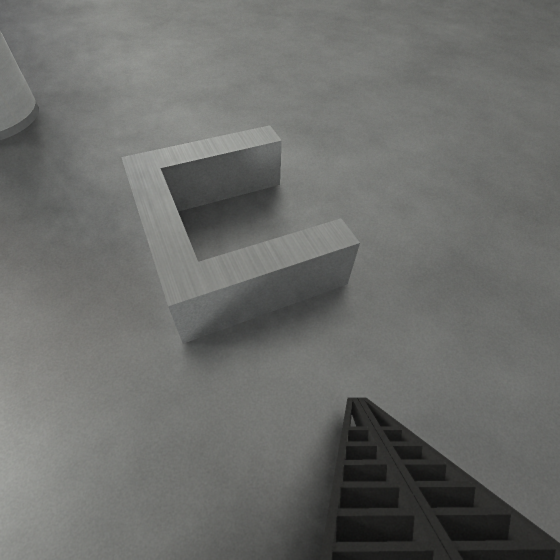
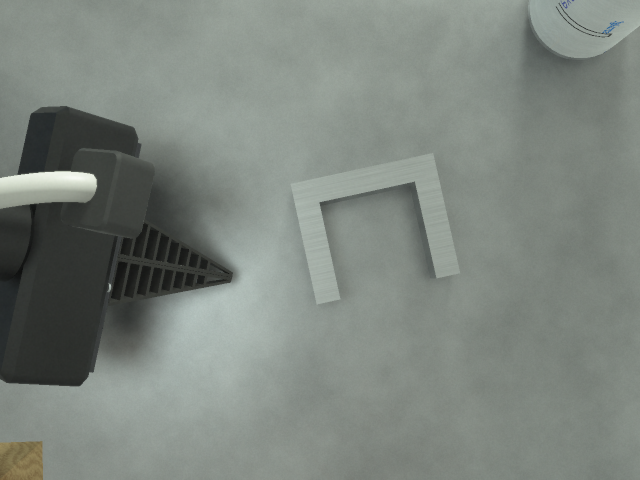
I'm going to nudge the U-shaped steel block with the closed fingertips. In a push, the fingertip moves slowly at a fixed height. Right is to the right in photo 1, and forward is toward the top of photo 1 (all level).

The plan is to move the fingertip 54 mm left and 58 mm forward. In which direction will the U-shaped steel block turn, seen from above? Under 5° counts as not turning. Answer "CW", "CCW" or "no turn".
CW
